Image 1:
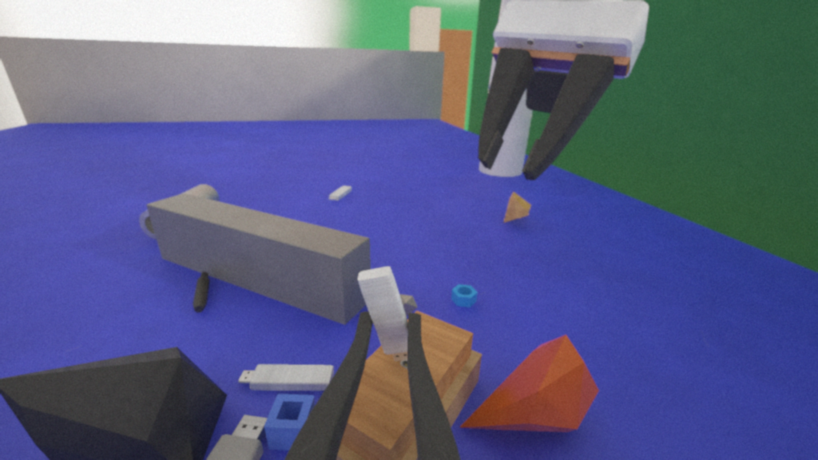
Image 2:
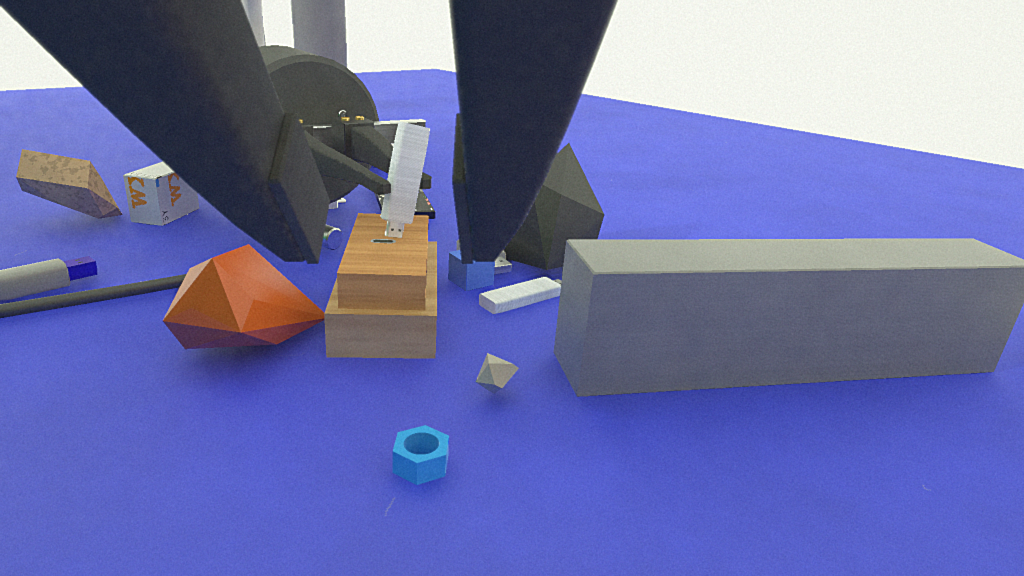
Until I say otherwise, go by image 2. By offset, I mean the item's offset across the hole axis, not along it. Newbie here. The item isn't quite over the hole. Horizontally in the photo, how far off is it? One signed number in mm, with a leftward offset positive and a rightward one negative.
-4.3 mm
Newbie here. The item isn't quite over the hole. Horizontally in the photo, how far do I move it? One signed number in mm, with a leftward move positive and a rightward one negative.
+4.3 mm
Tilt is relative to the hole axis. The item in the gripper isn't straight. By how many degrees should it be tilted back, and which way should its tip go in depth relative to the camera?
11°, tip away from the camera
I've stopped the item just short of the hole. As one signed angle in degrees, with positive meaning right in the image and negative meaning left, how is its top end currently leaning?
11°
